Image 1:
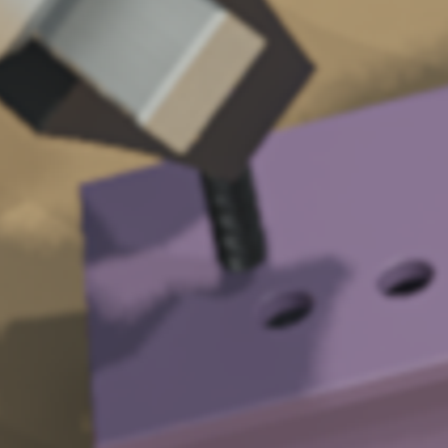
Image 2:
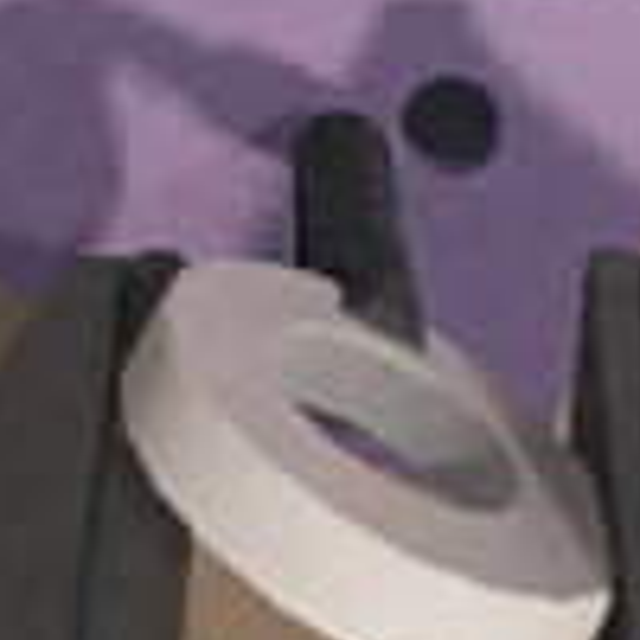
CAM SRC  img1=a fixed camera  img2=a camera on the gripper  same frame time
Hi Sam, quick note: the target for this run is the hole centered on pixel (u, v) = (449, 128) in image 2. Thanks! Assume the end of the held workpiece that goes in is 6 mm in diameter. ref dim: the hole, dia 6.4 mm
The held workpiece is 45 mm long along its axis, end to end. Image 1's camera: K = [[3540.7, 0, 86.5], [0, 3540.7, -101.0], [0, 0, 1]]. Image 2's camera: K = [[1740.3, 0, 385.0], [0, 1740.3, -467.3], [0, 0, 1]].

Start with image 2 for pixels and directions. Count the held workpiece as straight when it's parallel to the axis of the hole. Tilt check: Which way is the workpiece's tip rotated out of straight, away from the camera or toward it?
The tip is rotated 5° away from the camera.
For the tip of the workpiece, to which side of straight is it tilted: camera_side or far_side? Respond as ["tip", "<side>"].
["tip", "far_side"]
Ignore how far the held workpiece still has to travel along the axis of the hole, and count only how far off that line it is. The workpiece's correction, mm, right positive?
6.7 mm
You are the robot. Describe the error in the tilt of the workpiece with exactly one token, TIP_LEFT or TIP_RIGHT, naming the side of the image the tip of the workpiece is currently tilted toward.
TIP_LEFT
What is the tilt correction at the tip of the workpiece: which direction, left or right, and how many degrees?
Right, 4°
